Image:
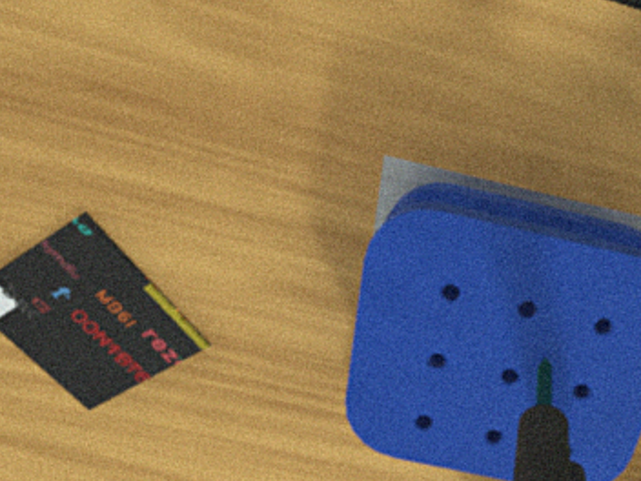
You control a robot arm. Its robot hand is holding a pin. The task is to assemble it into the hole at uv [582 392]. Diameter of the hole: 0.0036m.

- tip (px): (545, 358)
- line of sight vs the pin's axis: 28°
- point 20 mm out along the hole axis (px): (590, 447)
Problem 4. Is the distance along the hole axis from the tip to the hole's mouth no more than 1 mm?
yes
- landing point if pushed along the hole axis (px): (545, 357)
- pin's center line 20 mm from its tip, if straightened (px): (548, 409)
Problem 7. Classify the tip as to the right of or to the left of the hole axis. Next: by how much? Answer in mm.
6.9 mm left
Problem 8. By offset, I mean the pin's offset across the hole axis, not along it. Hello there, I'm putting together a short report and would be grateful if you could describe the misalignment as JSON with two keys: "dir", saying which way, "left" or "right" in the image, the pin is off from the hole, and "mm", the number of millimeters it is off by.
{"dir": "left", "mm": 6.9}
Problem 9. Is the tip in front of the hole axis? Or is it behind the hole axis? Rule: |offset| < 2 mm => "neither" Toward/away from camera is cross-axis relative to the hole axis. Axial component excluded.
in front
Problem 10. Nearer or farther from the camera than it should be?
nearer
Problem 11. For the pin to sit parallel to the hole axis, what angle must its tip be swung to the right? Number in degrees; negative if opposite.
-2
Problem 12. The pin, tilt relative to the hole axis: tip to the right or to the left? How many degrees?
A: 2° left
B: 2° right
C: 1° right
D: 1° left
B
